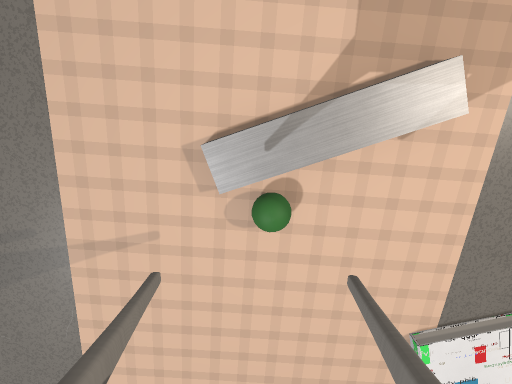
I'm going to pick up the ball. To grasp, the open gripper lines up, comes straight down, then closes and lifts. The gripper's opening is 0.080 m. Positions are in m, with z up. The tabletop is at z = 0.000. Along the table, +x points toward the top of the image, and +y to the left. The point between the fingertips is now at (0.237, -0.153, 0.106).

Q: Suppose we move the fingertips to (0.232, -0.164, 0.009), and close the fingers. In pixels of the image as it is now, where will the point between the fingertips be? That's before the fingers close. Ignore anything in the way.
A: (270, 210)

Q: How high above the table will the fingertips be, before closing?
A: 0.009 m

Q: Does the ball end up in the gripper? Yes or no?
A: Yes

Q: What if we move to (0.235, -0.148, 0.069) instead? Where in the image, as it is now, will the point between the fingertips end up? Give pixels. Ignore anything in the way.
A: (245, 242)

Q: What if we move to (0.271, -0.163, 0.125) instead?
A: (284, 221)

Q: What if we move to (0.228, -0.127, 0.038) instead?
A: (217, 231)

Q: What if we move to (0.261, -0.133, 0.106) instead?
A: (203, 227)
